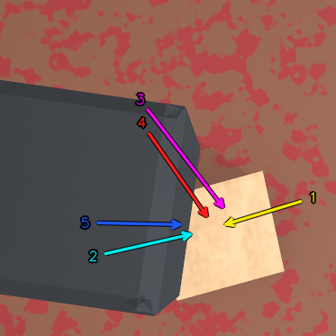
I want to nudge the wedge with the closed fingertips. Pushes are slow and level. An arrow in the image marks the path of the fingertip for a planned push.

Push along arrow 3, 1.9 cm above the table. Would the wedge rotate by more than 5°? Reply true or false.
true

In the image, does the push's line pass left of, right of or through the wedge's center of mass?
Right of it

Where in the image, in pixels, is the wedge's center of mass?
(213, 227)

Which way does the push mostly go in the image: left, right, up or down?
down
